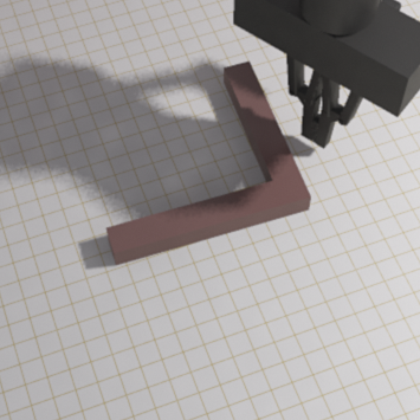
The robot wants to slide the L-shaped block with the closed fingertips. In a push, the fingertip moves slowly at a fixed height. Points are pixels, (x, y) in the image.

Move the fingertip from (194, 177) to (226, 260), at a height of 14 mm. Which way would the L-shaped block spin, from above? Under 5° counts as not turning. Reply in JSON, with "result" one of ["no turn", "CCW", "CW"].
{"result": "CCW"}
